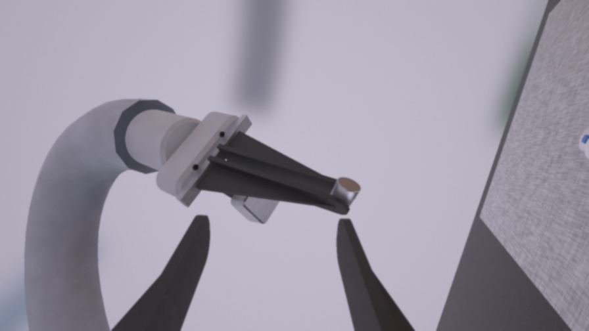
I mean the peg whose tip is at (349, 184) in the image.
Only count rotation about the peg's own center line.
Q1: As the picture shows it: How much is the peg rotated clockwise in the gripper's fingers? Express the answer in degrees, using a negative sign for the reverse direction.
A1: -4
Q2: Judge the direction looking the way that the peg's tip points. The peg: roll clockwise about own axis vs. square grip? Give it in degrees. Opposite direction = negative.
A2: 4
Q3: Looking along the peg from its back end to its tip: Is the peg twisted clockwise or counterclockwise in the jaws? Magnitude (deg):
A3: clockwise, 4 degrees
